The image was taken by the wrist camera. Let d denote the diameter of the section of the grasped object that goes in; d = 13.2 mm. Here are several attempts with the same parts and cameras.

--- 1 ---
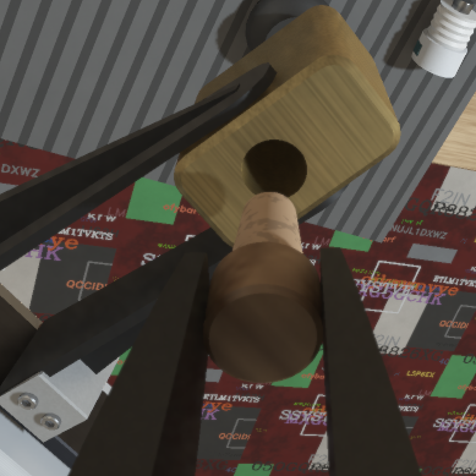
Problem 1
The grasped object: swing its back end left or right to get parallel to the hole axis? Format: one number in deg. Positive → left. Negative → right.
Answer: -1
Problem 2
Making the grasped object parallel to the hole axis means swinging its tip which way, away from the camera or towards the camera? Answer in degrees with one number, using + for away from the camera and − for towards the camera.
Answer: 3
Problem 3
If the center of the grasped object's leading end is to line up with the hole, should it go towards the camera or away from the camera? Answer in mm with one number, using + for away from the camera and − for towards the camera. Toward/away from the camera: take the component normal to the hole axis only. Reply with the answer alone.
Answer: -5
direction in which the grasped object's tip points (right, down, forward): [-0.12, -0.40, 0.91]
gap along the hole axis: 12 mm

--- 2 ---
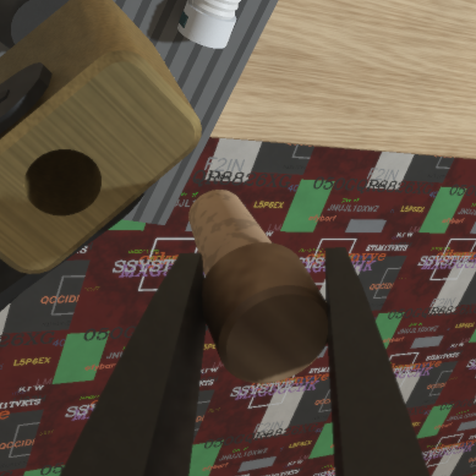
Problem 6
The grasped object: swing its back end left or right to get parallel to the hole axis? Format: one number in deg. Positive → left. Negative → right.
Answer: 0
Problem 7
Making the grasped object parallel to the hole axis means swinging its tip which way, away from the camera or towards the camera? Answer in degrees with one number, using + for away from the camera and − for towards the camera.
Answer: 4
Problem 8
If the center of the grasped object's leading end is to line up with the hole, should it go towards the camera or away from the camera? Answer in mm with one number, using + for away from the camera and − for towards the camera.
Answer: -13
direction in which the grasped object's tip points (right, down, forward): [-0.41, -0.43, 0.81]
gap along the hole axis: 8 mm

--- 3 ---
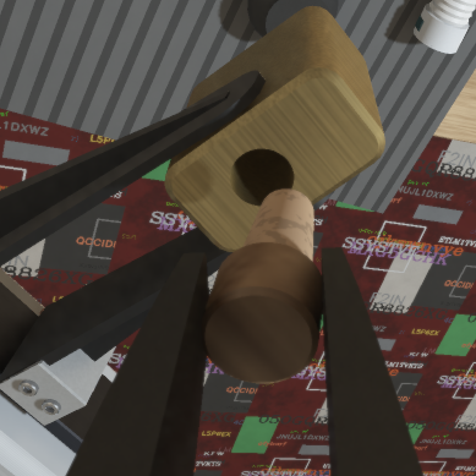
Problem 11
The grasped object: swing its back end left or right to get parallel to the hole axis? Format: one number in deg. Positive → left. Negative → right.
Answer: -6
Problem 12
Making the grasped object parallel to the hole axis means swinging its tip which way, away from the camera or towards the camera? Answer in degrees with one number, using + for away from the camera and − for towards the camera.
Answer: 2
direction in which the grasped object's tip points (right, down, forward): [-0.01, -0.43, 0.90]
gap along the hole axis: 17 mm

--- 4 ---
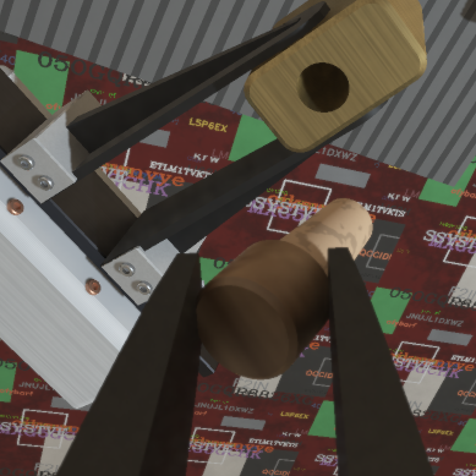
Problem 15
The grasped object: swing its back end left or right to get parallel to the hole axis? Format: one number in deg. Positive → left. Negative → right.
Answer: -20
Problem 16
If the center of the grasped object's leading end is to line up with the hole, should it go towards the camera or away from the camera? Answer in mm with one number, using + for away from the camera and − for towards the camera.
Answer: -5
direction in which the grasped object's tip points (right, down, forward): [0.35, -0.35, 0.87]
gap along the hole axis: 61 mm

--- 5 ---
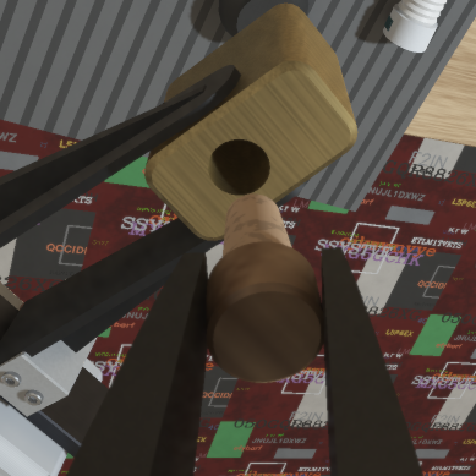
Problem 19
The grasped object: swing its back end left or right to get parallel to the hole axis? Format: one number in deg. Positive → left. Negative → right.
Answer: 3
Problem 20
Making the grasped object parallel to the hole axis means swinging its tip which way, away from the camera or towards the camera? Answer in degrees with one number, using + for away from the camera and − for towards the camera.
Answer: -1
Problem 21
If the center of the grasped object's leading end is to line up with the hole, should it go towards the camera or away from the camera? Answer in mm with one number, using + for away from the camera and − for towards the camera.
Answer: 0
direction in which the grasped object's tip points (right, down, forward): [-0.21, -0.39, 0.90]
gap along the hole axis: 25 mm

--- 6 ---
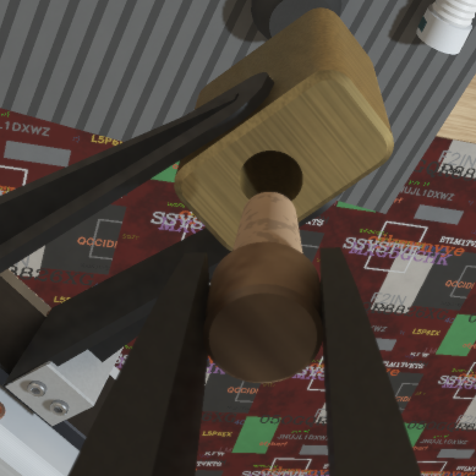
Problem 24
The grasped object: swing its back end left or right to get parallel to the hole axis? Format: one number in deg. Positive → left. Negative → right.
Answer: 0
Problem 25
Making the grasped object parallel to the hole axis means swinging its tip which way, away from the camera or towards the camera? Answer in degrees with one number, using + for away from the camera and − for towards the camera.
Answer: 0
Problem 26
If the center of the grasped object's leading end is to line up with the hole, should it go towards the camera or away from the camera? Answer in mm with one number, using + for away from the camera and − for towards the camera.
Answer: 0
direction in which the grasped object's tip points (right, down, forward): [-0.12, -0.40, 0.91]
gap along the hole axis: 17 mm

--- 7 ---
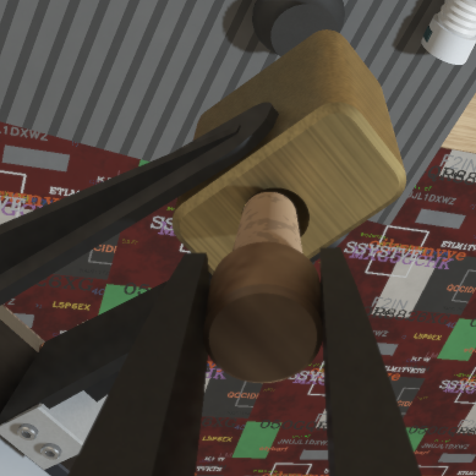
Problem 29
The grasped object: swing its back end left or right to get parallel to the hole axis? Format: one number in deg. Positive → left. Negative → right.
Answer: 0
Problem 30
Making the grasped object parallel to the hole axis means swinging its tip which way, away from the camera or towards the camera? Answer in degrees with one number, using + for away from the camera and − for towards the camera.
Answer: 0
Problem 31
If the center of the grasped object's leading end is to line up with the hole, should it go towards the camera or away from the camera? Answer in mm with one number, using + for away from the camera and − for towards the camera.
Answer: 2
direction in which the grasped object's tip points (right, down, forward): [-0.12, -0.40, 0.91]
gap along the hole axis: 3 mm

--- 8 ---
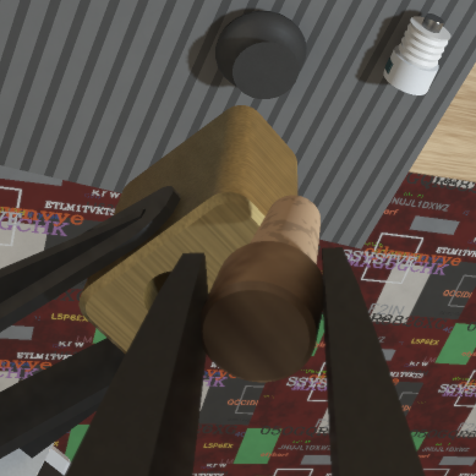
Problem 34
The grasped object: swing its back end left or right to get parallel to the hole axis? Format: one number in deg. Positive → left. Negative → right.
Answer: -8
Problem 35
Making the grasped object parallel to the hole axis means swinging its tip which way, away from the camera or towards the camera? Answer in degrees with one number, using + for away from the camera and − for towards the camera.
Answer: 0
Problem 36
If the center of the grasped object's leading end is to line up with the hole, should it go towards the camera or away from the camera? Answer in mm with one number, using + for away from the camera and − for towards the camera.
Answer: 27
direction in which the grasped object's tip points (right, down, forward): [0.03, -0.38, 0.93]
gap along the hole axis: 10 mm
